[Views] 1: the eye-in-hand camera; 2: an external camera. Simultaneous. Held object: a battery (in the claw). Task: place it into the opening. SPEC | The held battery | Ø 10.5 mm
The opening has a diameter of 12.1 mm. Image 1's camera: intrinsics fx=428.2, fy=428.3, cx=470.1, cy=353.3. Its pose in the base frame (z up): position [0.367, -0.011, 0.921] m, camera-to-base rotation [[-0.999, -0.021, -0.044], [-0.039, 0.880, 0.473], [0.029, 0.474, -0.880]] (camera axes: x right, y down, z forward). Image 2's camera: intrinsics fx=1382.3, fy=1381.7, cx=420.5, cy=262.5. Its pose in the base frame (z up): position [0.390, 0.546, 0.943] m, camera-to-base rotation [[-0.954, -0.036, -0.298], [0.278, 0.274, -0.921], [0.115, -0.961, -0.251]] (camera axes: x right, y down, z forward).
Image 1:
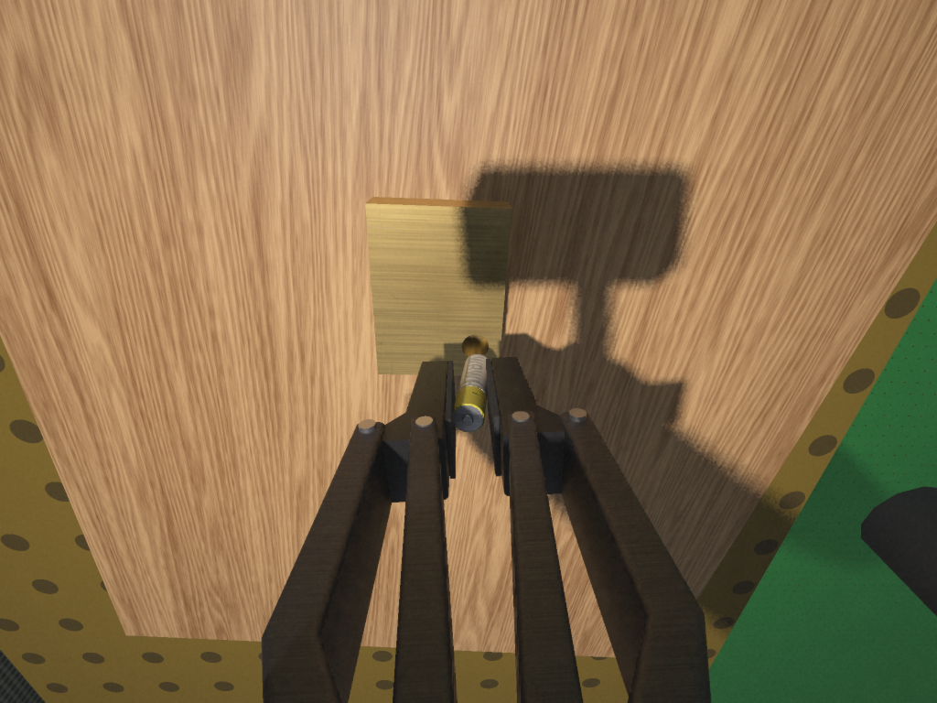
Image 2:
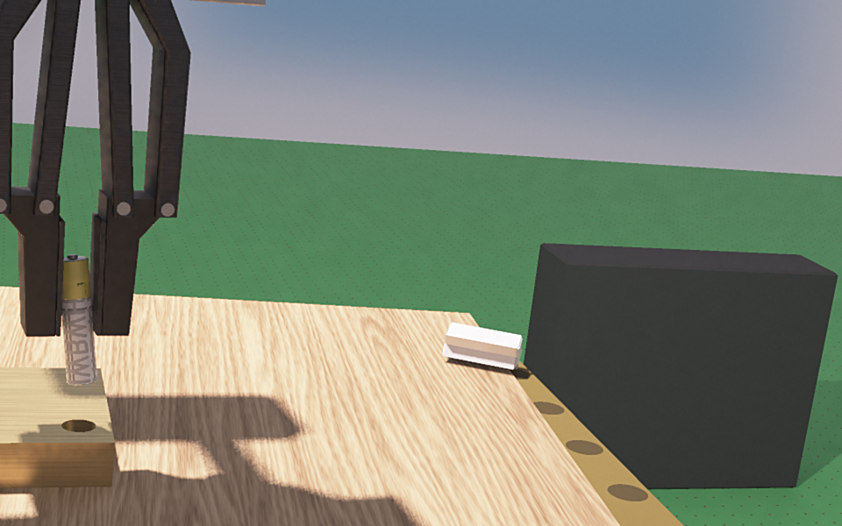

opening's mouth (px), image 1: [475, 346]
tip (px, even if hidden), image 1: [477, 365]
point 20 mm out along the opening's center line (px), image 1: [477, 369]
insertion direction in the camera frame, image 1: [-0.03, -0.47, 0.88]
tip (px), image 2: [82, 381]
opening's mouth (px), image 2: [78, 425]
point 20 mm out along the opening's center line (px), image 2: [81, 372]
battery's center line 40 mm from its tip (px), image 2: [73, 269]
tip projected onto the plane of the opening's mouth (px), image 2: [79, 425]
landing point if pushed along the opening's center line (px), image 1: [475, 347]
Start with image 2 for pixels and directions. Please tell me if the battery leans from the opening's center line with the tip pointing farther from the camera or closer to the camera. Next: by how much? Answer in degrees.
closer, 7°
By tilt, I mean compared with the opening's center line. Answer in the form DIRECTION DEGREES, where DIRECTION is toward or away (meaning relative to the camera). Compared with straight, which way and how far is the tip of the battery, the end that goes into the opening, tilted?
toward 7
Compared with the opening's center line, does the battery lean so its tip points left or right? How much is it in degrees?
right, 7°
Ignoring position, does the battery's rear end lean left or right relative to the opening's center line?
left
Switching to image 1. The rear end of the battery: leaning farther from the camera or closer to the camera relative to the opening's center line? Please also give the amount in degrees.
closer, 8°
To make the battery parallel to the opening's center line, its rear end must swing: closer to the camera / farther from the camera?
farther
